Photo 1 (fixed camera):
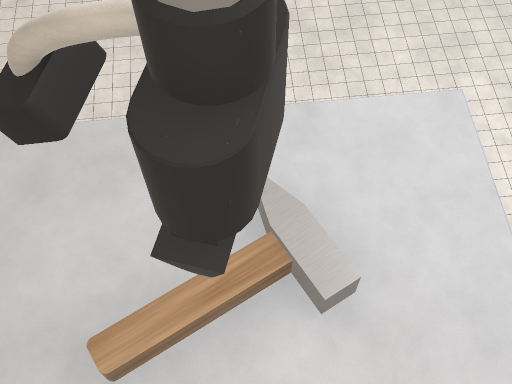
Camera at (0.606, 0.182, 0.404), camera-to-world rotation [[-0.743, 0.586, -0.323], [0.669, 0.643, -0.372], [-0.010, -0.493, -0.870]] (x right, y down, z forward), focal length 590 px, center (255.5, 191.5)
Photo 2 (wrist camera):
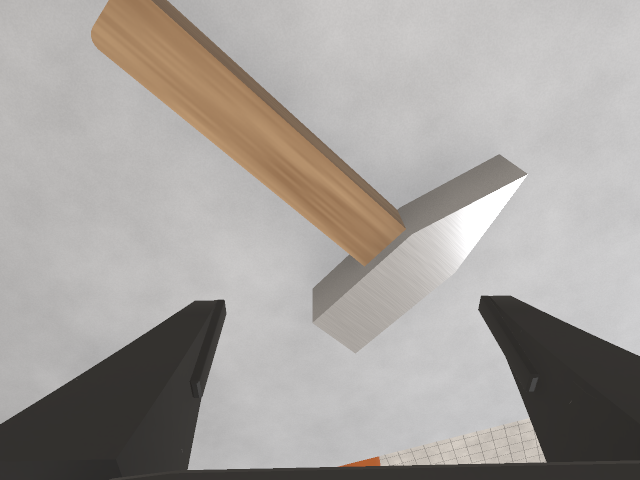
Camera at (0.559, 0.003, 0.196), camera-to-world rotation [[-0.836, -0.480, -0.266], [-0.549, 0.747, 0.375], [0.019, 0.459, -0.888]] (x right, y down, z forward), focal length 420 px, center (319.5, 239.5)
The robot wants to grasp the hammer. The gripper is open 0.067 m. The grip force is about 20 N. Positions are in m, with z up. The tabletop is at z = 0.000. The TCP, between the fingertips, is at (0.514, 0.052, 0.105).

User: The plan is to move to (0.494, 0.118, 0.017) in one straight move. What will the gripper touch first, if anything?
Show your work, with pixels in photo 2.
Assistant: Path of the gripper's tip: (352, 304) to (296, 307)
Height above the table: 0.105 m to 0.017 m
After 0.095 m, a finger hits the hammer at (373, 302).
Answer: The hammer
